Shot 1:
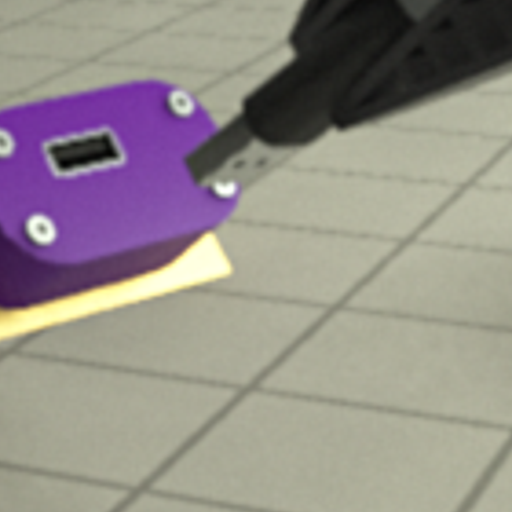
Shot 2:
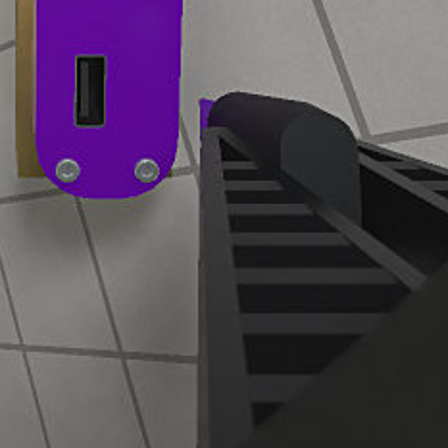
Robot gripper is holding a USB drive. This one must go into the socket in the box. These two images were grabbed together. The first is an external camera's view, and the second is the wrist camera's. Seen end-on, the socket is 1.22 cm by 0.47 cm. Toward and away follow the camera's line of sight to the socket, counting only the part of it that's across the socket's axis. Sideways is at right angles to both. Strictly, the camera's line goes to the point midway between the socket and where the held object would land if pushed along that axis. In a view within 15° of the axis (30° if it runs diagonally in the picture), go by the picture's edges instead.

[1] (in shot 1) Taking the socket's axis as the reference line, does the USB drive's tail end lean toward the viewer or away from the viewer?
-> away
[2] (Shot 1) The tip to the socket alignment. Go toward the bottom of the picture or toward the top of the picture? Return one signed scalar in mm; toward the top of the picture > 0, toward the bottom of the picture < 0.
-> 14.1
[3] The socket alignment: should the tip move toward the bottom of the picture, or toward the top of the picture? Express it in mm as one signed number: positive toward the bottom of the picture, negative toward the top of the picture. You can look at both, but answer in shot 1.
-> -14.1
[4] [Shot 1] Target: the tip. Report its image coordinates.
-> (213, 171)
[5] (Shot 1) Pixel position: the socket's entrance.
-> (84, 152)
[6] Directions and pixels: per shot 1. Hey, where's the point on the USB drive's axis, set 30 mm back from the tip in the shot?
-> (372, 47)
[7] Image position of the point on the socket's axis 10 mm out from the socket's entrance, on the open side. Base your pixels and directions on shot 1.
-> (117, 118)
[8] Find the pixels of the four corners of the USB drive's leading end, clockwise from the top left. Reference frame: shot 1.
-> (179, 158), (231, 154), (247, 183), (195, 188)
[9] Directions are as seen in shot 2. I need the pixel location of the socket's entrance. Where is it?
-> (90, 91)
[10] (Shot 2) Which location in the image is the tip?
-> (215, 139)
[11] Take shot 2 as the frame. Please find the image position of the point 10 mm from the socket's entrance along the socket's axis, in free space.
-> (97, 109)
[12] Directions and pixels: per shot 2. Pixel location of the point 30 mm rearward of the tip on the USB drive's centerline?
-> (285, 169)
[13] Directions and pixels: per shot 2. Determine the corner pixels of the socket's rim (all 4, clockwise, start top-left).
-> (77, 56), (104, 56), (103, 125), (76, 125)
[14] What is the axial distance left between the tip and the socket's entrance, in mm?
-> 22.9 mm
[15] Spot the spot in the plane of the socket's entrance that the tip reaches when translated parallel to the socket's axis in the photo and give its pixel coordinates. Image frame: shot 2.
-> (179, 92)
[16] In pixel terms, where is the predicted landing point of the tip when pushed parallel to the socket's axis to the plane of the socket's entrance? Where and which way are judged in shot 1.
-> (129, 248)
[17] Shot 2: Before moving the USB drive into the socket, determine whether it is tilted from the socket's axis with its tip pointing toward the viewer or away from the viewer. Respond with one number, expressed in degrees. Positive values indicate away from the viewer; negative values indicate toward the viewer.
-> 13
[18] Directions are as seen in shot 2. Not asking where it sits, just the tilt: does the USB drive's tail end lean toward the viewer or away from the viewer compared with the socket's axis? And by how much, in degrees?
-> toward, 13 deg
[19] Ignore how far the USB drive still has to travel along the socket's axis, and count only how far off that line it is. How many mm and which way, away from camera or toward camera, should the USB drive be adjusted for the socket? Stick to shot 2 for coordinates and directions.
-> 7.9 mm toward the camera.
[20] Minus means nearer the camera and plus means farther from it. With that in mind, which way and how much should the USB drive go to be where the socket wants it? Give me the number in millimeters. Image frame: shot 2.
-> -7.9 mm
